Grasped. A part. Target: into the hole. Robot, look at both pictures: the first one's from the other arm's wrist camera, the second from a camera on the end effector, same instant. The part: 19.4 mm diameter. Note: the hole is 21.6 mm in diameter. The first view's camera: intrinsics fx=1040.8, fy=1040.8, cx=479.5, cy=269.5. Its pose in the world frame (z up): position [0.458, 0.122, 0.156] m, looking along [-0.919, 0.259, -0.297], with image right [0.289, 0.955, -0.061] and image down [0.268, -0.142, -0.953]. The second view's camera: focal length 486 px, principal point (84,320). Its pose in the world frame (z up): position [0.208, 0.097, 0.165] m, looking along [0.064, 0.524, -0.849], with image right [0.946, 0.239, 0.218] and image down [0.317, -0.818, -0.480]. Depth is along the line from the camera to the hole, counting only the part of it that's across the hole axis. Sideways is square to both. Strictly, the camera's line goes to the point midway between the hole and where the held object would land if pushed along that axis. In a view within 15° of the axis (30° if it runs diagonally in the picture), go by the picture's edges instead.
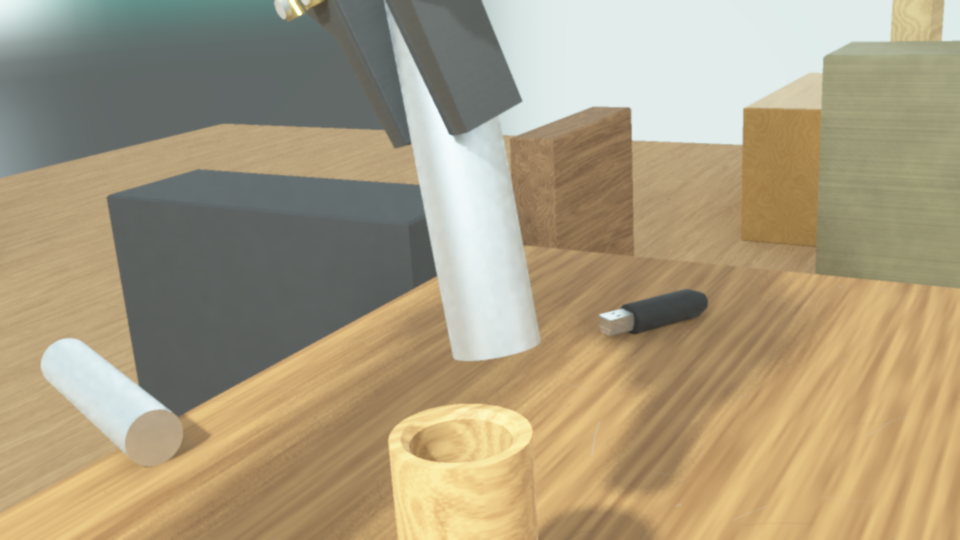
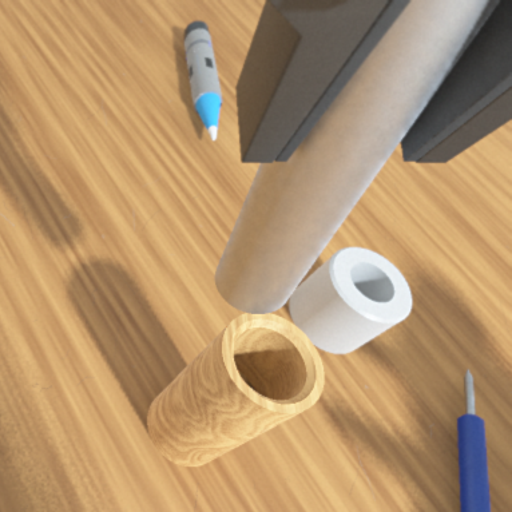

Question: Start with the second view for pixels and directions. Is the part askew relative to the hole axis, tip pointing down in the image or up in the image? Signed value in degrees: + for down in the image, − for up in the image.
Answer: +8

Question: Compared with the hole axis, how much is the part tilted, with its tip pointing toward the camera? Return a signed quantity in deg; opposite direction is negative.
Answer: -10

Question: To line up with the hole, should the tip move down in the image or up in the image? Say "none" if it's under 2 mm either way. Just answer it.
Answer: down

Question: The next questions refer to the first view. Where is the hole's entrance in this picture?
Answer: (460,434)

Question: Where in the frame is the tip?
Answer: (496,348)

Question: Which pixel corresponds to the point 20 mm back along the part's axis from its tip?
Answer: (479,259)

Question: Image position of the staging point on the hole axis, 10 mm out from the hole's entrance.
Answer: (457,389)

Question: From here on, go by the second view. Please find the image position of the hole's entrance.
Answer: (273,359)

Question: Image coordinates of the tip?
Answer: (252,281)

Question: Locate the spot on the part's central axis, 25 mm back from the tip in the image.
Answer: (287,217)

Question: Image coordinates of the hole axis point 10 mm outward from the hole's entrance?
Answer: (295,343)

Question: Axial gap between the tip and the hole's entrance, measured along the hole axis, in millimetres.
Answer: 11.9 mm

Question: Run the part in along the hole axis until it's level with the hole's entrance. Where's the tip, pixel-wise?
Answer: (230,305)

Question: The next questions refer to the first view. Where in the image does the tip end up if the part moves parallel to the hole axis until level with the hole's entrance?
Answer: (499,398)
